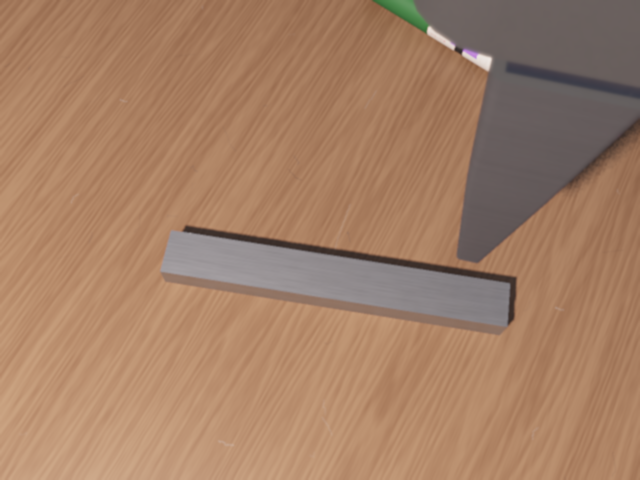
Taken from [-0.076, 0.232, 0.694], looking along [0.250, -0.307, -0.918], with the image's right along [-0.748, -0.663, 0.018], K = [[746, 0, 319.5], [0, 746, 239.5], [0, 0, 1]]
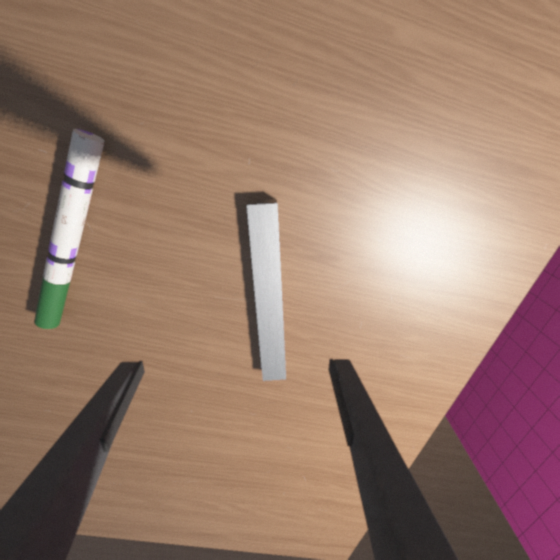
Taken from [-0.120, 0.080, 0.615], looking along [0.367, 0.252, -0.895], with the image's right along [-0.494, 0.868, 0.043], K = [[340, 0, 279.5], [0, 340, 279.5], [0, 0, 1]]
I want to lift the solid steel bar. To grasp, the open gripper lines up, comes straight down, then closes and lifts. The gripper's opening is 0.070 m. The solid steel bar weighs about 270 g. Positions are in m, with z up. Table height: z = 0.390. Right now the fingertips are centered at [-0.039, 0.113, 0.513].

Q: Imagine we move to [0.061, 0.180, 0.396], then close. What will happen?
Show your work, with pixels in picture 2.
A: Open fingertips: [224, 384] and [306, 383]
Their height above the table: 0.006 m
Way in: clear.
Between the pads: nothing. They close 0.007 m to the side of it.
Answer: The fingers miss it, and close on air.

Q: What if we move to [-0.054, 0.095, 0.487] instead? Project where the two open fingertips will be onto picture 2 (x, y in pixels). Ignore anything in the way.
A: [133, 284] and [301, 284]

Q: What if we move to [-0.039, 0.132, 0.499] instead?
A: [197, 360] and [359, 358]
